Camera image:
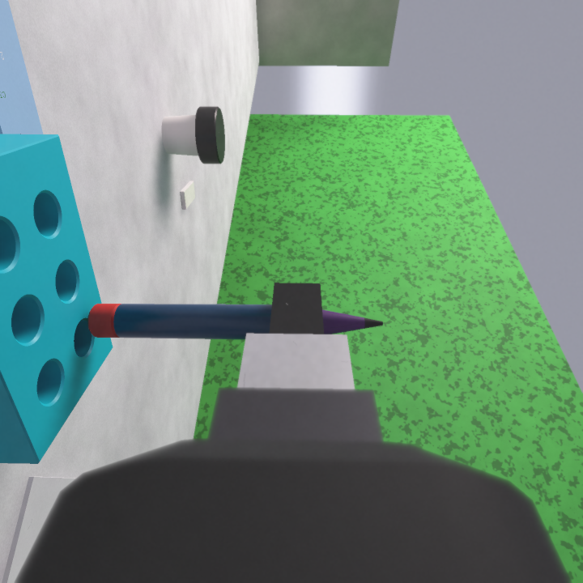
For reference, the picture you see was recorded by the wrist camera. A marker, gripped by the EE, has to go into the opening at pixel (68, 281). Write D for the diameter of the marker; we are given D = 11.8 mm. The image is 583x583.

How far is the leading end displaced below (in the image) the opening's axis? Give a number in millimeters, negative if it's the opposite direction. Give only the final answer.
12.7
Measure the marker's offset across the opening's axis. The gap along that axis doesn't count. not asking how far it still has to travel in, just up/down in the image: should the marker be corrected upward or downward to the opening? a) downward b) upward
b
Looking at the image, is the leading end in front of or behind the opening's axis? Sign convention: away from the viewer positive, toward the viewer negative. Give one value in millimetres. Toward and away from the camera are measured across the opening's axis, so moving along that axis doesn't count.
14.1
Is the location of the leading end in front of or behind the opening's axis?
behind
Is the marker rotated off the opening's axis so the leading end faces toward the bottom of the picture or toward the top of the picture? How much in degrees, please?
0°
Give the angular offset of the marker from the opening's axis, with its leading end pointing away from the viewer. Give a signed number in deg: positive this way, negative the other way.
6
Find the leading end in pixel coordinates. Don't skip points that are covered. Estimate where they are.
(95, 320)
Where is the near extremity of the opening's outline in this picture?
(56, 280)
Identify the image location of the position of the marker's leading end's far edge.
(103, 319)
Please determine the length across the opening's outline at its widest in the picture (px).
40 px
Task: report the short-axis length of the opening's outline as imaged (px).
22 px
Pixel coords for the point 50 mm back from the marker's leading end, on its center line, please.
(236, 321)
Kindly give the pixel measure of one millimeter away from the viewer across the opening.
1.7
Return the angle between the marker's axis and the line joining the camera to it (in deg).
59°
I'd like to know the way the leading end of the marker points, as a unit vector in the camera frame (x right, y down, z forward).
[-0.99, 0.00, 0.11]
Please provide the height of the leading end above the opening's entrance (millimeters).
2.3 mm
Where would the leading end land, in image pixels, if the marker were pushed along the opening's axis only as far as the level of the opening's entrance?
(89, 320)
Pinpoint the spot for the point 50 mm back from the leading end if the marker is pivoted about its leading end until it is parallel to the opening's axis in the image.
(239, 322)
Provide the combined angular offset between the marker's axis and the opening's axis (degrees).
6°
